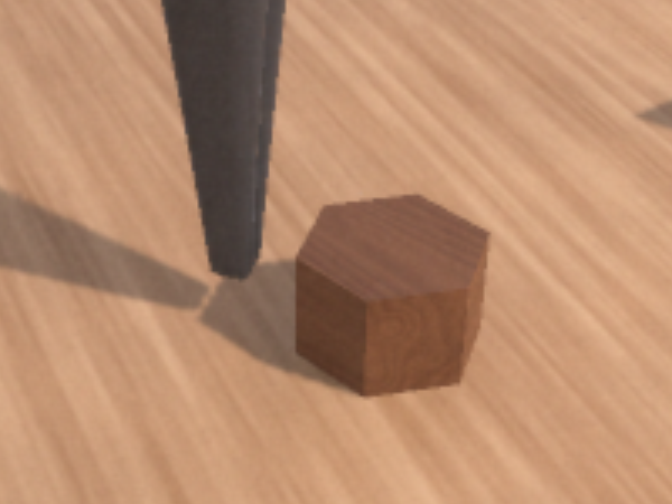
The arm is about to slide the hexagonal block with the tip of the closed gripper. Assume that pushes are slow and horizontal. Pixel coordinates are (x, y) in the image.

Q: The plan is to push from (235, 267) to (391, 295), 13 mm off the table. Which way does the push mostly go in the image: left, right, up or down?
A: right

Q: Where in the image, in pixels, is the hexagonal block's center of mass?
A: (391, 293)

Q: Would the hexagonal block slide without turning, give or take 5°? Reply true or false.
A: true
